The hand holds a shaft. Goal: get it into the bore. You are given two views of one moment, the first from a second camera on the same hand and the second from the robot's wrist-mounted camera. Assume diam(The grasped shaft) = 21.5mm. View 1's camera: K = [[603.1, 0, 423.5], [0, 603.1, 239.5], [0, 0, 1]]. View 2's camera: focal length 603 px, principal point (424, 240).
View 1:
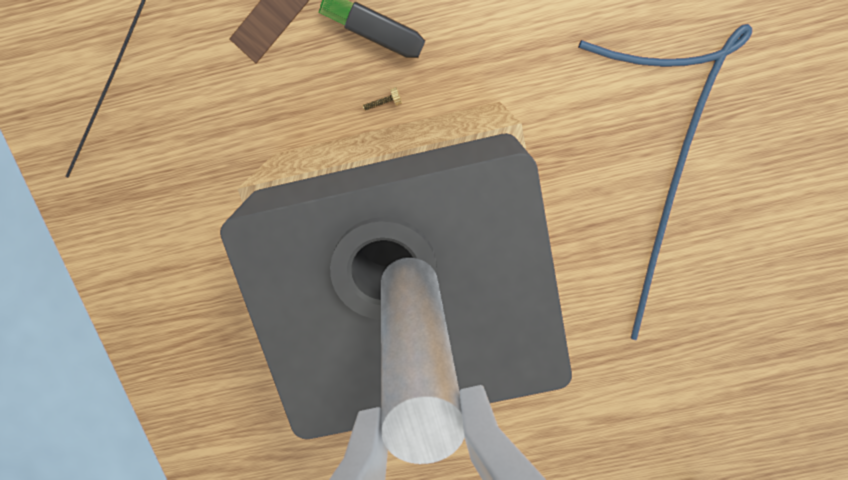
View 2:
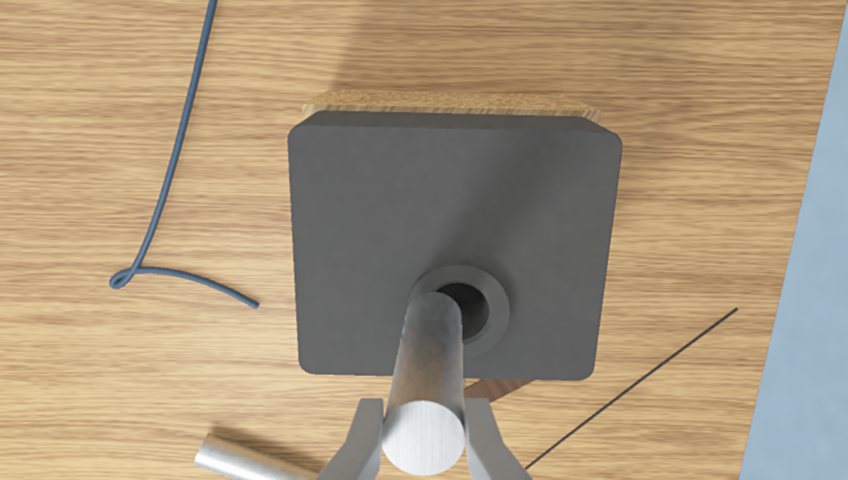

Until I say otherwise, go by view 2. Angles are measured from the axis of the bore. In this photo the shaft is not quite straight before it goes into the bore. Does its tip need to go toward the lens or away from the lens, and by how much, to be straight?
Toward the lens, 4.1°
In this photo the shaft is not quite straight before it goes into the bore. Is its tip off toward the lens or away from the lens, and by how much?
Away from the lens, 4.1°
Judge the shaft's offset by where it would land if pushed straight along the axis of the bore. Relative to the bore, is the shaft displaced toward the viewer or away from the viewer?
Toward the viewer
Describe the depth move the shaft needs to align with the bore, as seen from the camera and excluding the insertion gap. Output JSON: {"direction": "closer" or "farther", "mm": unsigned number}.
{"direction": "farther", "mm": 3.5}
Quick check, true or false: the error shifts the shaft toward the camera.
True
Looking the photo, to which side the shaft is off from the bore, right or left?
Left
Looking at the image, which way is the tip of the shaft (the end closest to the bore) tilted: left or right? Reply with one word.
right
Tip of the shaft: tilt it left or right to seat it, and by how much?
Left by 2.1°
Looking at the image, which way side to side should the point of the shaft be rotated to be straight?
Left
